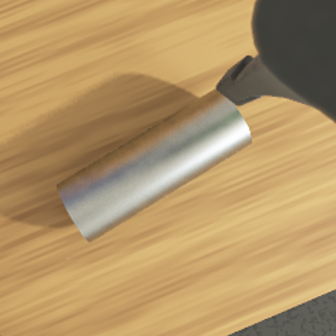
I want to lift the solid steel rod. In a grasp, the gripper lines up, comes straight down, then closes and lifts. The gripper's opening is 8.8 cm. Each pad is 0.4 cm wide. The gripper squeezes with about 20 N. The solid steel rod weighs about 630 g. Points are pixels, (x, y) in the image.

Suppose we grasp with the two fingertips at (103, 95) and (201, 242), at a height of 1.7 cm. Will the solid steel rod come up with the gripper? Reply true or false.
true
